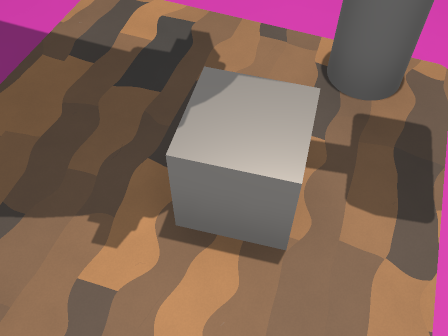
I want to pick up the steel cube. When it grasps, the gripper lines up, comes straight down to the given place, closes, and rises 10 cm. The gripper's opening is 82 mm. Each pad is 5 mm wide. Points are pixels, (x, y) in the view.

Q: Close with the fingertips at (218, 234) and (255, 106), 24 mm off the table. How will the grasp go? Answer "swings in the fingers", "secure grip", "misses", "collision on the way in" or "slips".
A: secure grip
